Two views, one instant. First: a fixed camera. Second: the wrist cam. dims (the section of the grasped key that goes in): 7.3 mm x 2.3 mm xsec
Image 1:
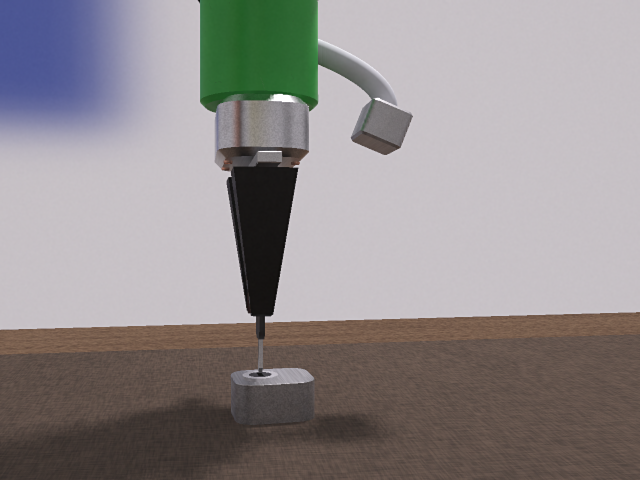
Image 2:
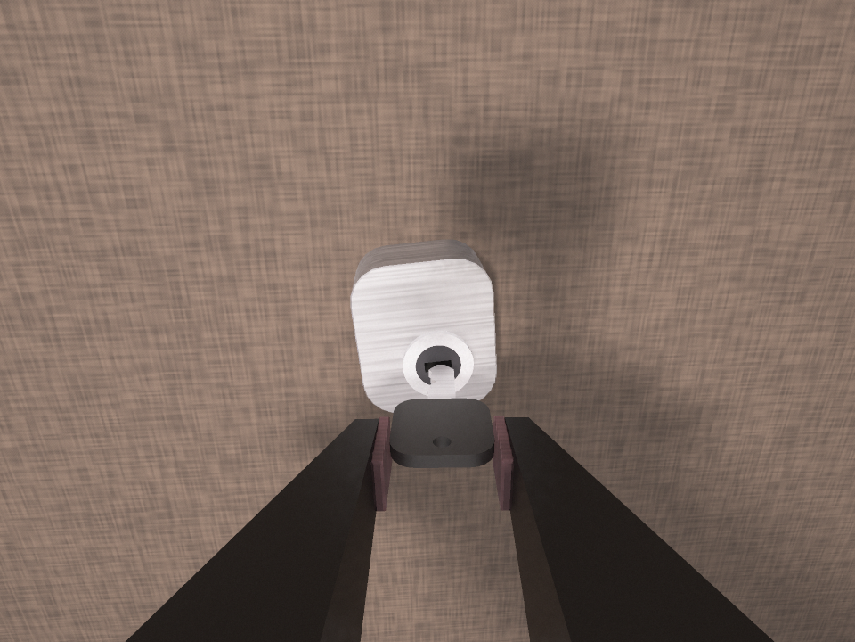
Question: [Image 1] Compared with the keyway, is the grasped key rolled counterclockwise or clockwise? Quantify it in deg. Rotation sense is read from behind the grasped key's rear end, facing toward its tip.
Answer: clockwise, 4°
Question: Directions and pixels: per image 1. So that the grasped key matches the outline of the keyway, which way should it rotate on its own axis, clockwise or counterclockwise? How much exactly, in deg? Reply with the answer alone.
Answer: counterclockwise, 4°
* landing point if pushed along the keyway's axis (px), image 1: [260, 374]
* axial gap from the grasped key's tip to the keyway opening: 1.5 mm
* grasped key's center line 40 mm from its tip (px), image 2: [442, 453]
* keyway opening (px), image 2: [438, 366]
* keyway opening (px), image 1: [260, 374]
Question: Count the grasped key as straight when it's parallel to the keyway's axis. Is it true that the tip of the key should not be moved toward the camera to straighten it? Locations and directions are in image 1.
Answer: Yes
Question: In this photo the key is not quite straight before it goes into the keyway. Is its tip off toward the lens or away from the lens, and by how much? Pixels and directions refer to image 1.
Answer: Toward the lens, 5°
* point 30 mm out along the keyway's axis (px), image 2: [448, 424]
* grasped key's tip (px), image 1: [260, 372]
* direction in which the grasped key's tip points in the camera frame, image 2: [0.02, -0.37, 0.93]
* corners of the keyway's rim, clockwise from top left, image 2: [424, 363], [451, 360], [452, 369], [425, 372]
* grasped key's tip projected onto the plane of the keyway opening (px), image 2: [440, 365]
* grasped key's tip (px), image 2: [440, 368]
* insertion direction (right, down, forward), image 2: [-0.06, -0.38, 0.92]
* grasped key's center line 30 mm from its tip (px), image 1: [260, 321]
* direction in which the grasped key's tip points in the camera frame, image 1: [0.00, 1.00, -0.02]
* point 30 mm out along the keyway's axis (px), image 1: [259, 323]
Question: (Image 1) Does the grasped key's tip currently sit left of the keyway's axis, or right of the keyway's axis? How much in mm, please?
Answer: right, 0.1 mm
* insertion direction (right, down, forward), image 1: [0.00, 1.00, 0.06]
